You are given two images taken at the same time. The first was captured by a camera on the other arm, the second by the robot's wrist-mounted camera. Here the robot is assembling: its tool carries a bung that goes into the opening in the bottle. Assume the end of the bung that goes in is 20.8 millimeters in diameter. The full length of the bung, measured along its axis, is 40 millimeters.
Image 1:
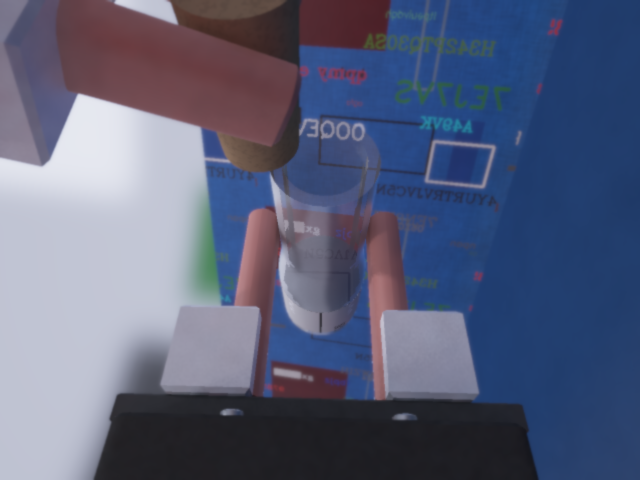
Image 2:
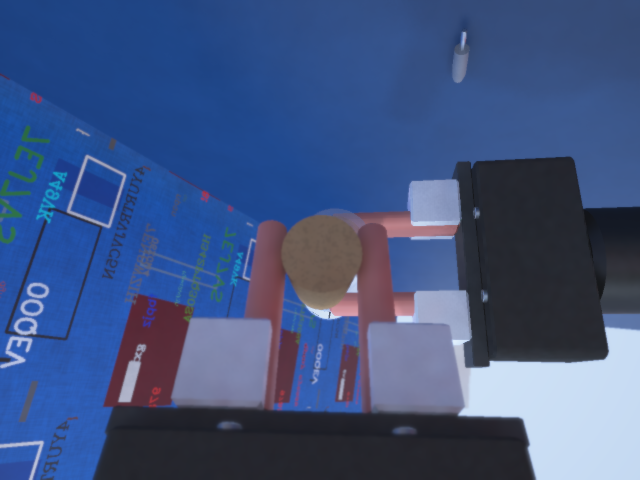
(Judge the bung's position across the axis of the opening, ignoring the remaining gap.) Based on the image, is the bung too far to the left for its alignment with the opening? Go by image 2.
Yes
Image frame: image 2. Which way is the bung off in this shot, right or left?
It's off to the left.
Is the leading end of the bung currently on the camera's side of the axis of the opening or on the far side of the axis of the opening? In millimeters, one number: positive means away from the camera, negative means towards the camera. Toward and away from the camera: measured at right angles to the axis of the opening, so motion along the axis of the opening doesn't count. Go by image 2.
-16
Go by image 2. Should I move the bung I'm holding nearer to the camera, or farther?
I should move it farther.
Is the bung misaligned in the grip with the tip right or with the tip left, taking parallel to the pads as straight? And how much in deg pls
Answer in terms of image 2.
0 deg
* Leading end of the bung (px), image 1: (261, 142)
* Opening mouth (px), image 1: (324, 159)
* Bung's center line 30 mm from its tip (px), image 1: (242, 32)
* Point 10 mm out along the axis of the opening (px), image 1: (325, 130)
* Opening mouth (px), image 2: (335, 242)
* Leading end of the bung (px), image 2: (321, 283)
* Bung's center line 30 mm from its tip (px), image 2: (321, 261)
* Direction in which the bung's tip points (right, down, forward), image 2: [0.00, 0.31, 0.95]
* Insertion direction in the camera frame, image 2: [0.00, 0.31, 0.95]
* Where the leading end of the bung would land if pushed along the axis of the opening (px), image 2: (321, 283)
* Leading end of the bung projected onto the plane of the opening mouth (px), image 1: (261, 142)
